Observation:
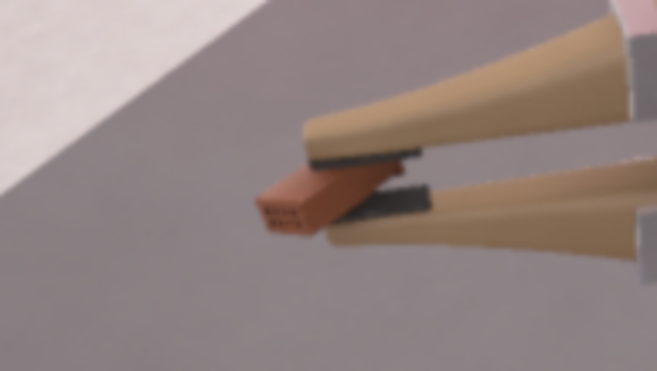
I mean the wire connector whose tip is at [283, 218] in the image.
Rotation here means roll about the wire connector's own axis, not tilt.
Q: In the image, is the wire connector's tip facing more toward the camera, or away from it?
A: Toward

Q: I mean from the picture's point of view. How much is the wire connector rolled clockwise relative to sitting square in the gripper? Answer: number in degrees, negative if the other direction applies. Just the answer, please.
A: -12

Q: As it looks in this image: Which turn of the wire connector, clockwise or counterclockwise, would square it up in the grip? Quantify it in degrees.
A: 12° clockwise
